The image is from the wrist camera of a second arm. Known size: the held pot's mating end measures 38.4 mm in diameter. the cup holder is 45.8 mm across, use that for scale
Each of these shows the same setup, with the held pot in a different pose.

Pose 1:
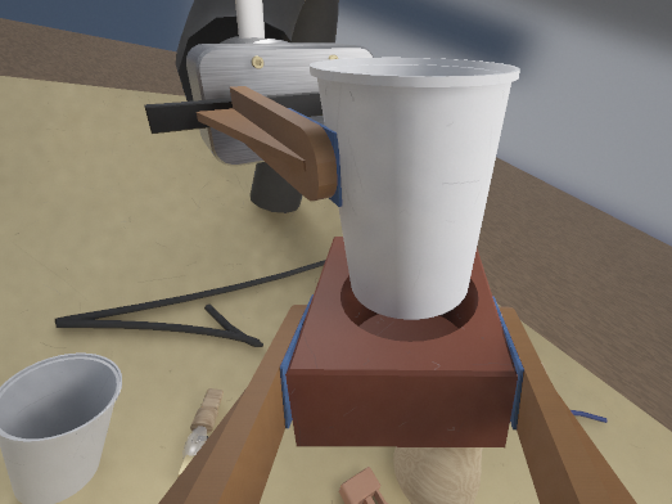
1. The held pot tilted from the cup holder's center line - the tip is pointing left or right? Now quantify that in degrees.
0°
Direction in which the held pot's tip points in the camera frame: [-0.02, 0.92, 0.40]

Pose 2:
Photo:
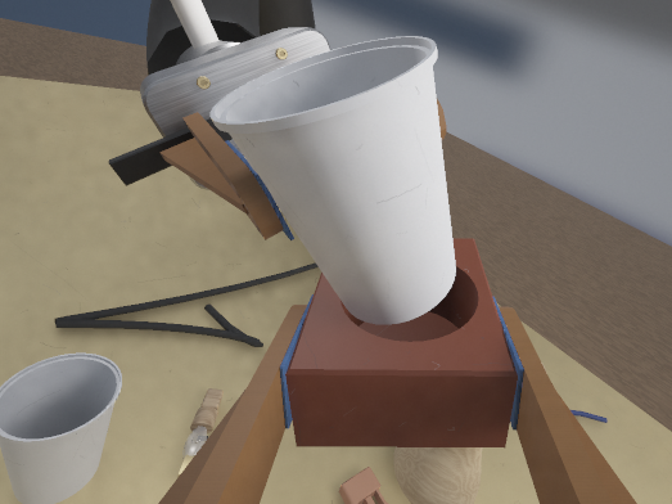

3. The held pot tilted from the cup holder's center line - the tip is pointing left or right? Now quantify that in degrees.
15° right
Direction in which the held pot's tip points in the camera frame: [0.24, 0.81, 0.53]

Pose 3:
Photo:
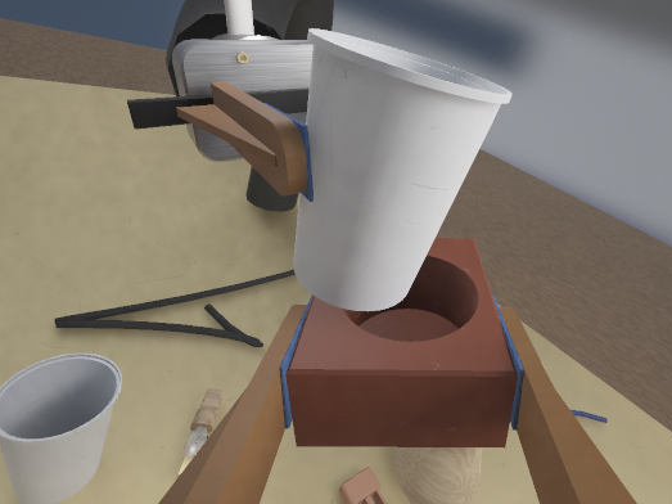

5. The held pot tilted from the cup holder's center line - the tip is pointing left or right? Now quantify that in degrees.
16° left
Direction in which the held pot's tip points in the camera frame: [-0.29, 0.88, 0.39]

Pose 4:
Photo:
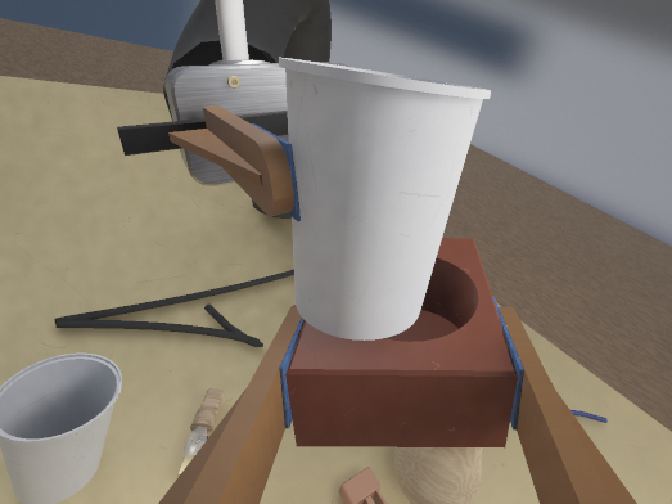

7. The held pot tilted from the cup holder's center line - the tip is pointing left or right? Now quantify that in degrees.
8° left
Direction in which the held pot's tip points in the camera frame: [-0.15, 0.94, 0.30]

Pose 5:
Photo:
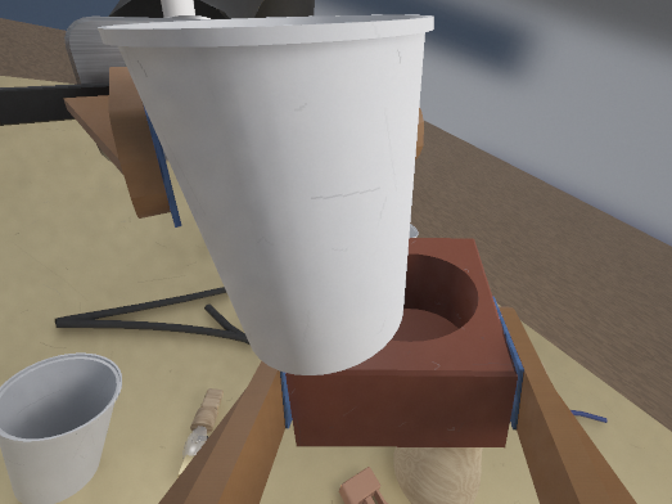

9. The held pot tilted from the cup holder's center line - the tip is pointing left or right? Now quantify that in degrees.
3° right
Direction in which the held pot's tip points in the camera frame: [0.02, 0.90, 0.44]

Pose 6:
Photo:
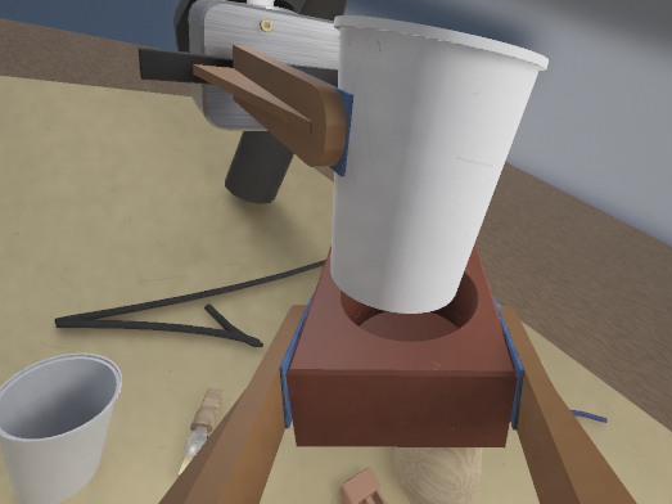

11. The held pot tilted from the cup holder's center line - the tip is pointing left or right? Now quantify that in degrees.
10° left
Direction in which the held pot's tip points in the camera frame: [-0.19, 0.94, 0.30]

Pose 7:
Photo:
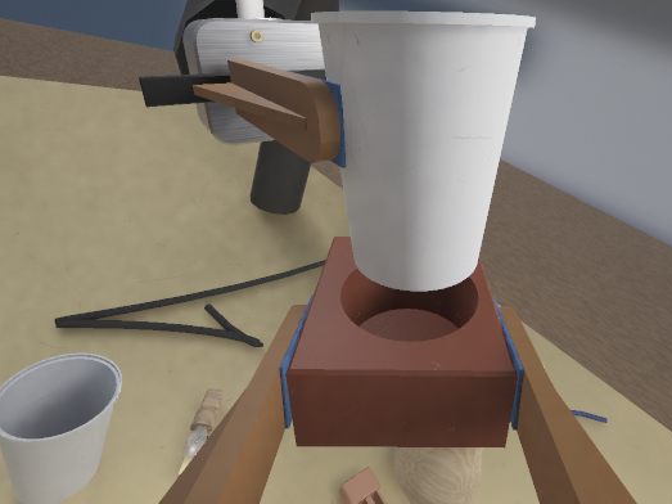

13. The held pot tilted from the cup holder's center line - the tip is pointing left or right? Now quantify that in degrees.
0°
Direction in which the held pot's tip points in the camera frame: [-0.02, 0.92, 0.39]

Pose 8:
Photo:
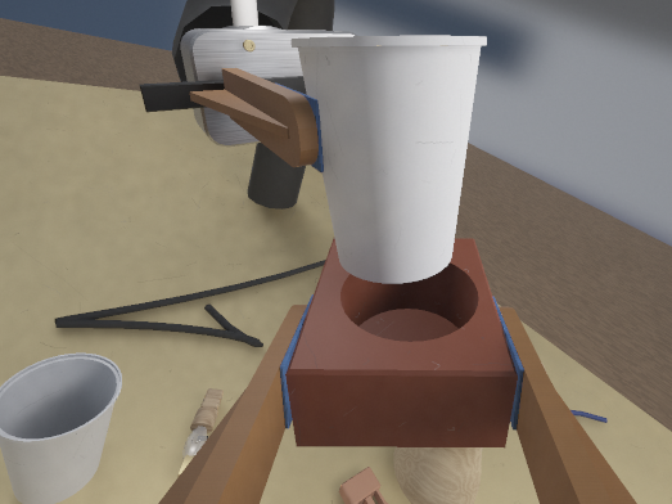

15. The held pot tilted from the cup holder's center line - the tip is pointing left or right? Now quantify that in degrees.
2° right
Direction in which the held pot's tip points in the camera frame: [0.01, 0.93, 0.36]
